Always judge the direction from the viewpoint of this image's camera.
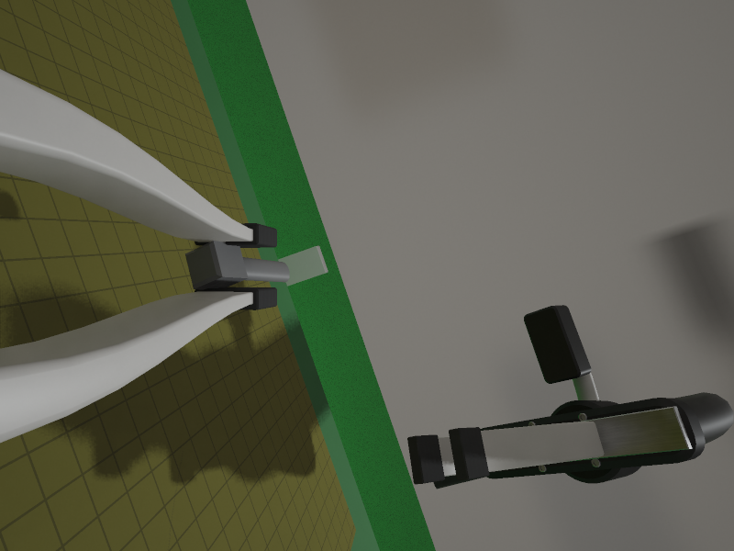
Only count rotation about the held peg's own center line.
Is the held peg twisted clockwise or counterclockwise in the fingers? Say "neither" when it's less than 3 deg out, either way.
counterclockwise
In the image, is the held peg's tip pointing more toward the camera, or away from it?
away
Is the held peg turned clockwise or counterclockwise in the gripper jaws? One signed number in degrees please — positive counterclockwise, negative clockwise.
19
